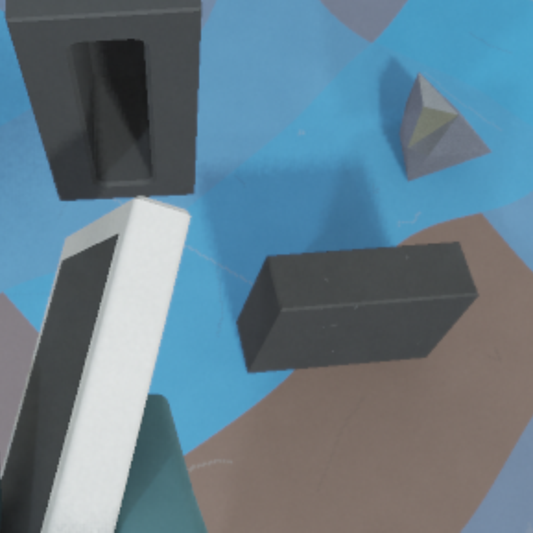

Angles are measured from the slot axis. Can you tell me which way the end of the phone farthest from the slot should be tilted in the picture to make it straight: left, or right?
Right
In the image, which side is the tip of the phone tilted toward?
Right
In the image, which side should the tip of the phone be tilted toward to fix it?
Left
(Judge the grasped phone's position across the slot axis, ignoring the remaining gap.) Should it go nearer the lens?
Yes
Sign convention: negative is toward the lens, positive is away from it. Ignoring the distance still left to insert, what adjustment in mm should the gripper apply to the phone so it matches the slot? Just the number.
-9.0
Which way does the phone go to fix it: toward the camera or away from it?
Toward the camera, 9.0 mm.
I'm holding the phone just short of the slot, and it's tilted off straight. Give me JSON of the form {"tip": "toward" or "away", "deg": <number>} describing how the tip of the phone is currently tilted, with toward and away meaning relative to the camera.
{"tip": "toward", "deg": 7.7}
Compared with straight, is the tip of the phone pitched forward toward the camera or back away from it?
The tip is pitched forward toward the camera.
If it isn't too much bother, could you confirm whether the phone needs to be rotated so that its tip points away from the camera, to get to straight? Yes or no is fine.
Yes
